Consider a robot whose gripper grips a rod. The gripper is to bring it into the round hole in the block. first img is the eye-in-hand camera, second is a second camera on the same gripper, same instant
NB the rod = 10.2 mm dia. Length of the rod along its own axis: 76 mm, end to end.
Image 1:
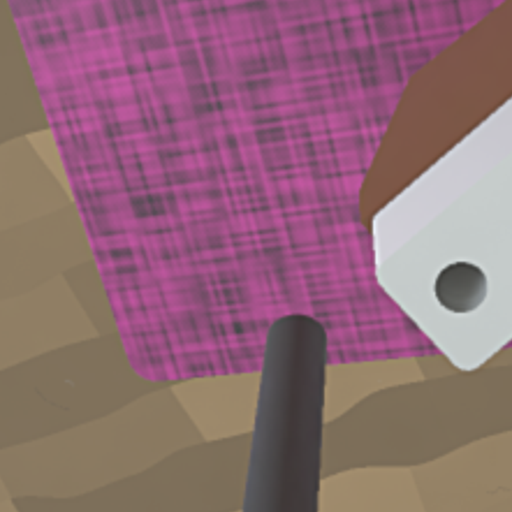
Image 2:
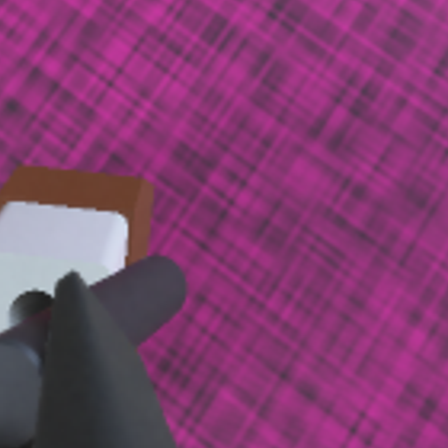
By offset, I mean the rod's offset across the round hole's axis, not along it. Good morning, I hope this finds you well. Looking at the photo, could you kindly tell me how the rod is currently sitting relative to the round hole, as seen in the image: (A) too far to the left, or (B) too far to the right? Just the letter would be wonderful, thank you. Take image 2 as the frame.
B

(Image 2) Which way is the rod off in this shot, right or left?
It's off to the right.

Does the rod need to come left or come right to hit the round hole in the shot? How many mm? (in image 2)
Left, 18.9 mm

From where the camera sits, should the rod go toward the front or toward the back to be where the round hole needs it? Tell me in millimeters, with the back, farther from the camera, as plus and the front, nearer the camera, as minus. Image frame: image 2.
+25.2 mm

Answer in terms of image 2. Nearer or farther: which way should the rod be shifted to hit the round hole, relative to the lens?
Farther

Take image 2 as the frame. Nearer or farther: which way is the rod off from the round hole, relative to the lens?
Nearer

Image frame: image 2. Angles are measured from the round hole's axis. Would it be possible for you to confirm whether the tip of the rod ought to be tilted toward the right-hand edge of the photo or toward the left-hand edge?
It ought to be tilted toward the left-hand edge.

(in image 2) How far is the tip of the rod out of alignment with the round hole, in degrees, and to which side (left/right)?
12 degrees, right

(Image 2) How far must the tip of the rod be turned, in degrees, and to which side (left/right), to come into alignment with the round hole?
12 degrees, left

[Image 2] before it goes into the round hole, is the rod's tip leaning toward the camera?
no
